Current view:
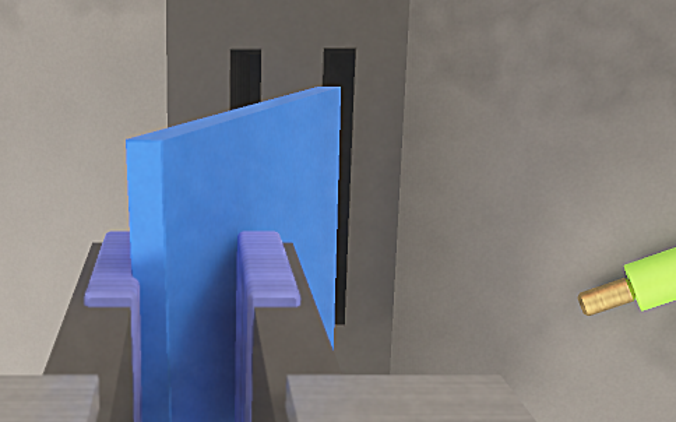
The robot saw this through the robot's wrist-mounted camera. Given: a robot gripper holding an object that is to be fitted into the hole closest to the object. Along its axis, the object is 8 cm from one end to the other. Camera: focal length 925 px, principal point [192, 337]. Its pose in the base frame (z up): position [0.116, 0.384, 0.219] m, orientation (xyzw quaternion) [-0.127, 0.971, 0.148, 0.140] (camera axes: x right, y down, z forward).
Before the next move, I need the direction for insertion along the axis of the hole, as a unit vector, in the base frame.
[0.13, 0.03, -0.99]
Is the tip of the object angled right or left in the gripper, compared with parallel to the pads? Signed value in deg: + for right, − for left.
21
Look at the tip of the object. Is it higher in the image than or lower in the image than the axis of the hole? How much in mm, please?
Lower, 6.0 mm
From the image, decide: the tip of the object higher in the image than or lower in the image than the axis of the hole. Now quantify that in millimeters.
Lower, 6.0 mm
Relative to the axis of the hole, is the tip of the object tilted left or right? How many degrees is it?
Right, 11°
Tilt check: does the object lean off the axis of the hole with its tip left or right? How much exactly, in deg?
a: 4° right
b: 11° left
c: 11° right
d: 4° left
c
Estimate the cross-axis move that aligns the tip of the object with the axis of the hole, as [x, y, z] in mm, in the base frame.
[0.4, -6.0, -0.1]
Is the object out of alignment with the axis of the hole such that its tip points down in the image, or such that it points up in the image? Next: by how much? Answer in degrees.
Up, 4°
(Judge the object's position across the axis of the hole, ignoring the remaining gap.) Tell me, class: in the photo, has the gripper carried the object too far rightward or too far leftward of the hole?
It has carried it too far leftward.
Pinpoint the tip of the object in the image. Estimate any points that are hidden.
[326, 231]
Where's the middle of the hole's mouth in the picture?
[334, 191]
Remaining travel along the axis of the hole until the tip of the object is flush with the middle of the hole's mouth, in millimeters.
Hard to tell from nearly end-on: about 0 to 17 mm. A look from the side would help.
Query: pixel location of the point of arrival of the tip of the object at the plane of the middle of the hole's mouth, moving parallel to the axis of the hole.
[328, 222]
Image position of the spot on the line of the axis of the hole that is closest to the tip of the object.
[332, 199]
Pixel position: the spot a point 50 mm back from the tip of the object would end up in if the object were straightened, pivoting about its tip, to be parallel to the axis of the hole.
[310, 288]
